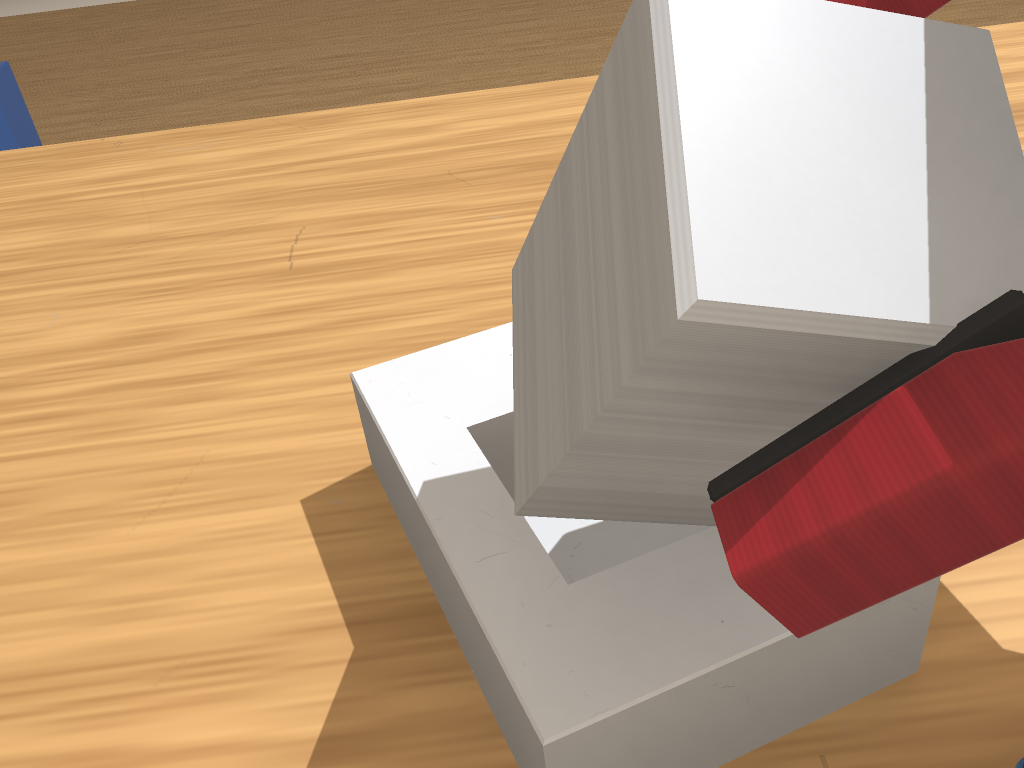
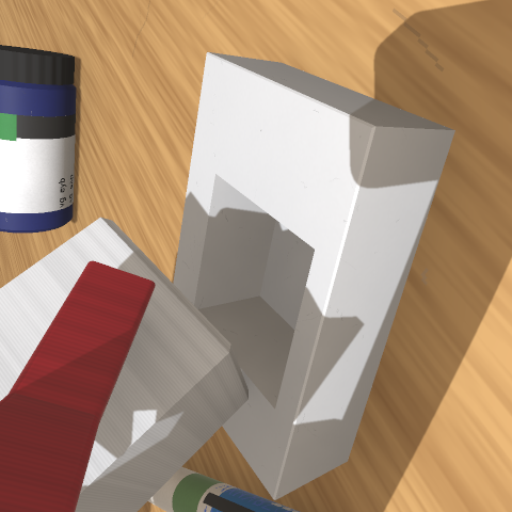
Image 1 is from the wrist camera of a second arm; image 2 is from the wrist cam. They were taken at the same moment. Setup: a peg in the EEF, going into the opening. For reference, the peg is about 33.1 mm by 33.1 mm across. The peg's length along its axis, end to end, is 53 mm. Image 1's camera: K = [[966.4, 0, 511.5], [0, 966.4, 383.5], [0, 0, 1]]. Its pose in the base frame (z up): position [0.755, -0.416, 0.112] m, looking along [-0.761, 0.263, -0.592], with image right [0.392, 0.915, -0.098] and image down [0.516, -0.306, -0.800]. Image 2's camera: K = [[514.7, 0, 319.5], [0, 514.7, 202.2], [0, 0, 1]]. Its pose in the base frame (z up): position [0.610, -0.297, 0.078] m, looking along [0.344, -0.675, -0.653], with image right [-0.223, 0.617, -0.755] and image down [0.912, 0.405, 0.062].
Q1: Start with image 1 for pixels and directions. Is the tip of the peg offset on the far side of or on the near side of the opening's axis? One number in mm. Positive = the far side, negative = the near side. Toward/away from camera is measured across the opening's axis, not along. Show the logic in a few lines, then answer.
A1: Image 1: tip at (636, 399), opening at (625, 456)
Image 2: tip at (185, 311), opening at (243, 285)
Let g be the gap along the axis, d the offset away from image 1's camera, and s the offset to the right in image 1
s ≈ 1.7 mm
In image 1 it looks 7.2 mm out along the axis: 0.75 g + 0.66 d - 0.01 s = 7.2
In image 2 it looks 11.4 mm out along the axis: 0.85 g - 0.47 d - 0.22 s = 11.4
Solving: g = 12.2 mm, d = -3.0 mm
Final answer: -3.0
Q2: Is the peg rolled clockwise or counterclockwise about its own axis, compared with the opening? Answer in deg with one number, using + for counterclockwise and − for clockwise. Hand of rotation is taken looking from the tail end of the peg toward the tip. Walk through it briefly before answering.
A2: Across its tip, its midline runs from (520, 390) to (747, 408)
Matched to the opening, that would run from (528, 431) to (735, 370)
So it's rolled about 21° clockwise
Final answer: -21
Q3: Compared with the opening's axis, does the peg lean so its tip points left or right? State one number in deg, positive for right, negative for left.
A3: -20
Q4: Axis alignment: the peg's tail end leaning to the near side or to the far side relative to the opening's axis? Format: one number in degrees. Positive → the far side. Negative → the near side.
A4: -29
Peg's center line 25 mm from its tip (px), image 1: (716, 310)
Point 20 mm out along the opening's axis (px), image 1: (621, 336)
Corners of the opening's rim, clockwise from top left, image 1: (466, 427), (669, 357), (806, 489), (568, 584)
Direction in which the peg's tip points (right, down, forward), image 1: [-0.22, 0.39, 0.89]
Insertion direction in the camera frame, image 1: [0.10, 0.80, 0.59]
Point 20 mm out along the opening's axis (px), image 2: (146, 304)
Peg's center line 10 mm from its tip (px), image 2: (141, 349)
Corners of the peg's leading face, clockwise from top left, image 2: (112, 220), (230, 344), (248, 389), (155, 289)
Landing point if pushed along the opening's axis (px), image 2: (241, 299)
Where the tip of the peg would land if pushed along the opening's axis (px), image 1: (638, 470)
